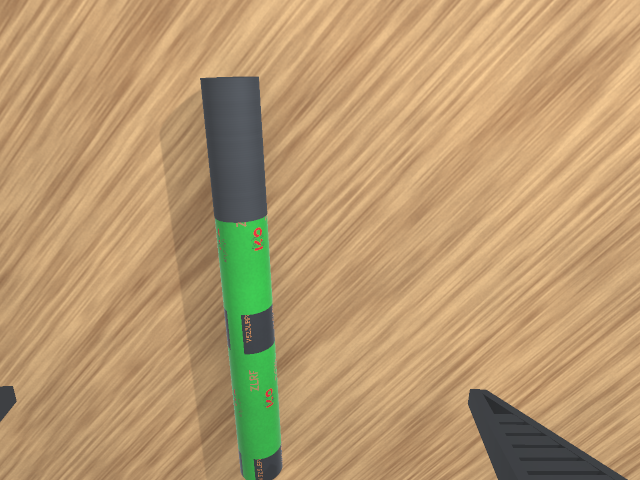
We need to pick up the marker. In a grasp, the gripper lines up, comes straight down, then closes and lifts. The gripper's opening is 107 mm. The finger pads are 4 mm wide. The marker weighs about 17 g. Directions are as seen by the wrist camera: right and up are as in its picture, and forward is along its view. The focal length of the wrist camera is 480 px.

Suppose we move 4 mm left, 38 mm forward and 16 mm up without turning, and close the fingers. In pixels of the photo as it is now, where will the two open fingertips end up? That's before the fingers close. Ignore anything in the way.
[79, 304] and [418, 307]

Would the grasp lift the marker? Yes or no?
No
